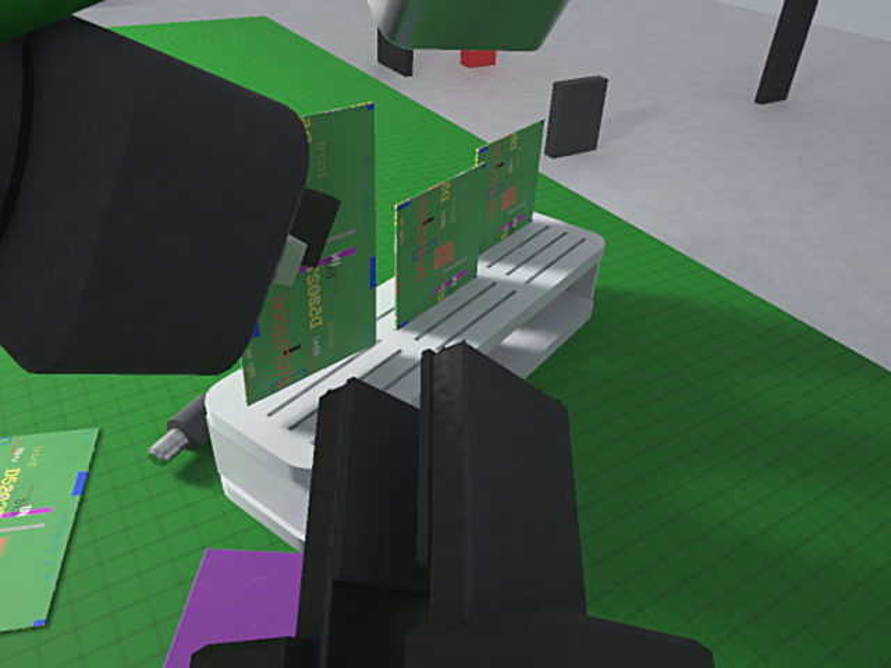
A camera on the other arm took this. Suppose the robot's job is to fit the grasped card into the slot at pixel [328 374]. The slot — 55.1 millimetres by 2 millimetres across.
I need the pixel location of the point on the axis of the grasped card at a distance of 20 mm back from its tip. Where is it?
[312, 322]
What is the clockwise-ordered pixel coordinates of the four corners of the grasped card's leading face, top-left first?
[250, 403], [372, 343], [373, 344], [252, 405]
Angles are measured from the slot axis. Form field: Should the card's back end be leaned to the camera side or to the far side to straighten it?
The back end should be leaned 3° to the camera side.
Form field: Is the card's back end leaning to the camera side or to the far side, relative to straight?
The back end leans 3° to the far side.
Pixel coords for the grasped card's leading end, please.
[316, 372]
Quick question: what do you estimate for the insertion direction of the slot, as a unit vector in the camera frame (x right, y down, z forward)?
[-0.04, 0.81, 0.58]
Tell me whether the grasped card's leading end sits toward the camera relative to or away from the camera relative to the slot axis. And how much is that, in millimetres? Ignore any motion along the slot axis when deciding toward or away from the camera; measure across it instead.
toward, 3.4 mm
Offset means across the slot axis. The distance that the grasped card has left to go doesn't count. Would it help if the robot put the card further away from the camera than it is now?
Yes
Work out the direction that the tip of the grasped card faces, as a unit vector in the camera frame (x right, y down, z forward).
[-0.05, 0.84, 0.54]
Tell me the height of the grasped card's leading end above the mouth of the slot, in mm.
4.3 mm
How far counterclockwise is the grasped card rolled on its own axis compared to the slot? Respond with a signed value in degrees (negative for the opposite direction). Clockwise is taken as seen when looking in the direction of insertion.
-7
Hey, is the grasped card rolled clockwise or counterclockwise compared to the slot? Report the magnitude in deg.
clockwise, 7 deg
